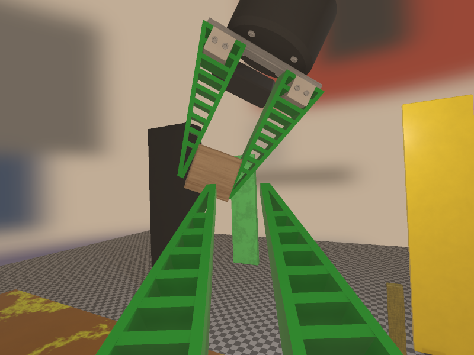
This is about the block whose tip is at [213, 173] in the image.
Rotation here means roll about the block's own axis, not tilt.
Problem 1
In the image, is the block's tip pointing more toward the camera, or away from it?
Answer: Toward
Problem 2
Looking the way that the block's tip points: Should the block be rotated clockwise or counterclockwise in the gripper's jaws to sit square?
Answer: Counterclockwise
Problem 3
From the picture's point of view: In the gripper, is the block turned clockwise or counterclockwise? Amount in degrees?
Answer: Counterclockwise, 6°
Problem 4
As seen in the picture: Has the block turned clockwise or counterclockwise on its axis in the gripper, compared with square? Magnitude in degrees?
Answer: Counterclockwise, 6°
